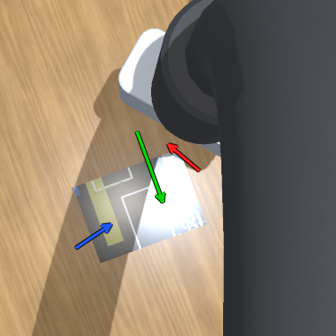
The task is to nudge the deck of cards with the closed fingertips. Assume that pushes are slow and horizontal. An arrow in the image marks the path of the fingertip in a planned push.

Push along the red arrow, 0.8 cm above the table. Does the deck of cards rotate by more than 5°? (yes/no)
yes
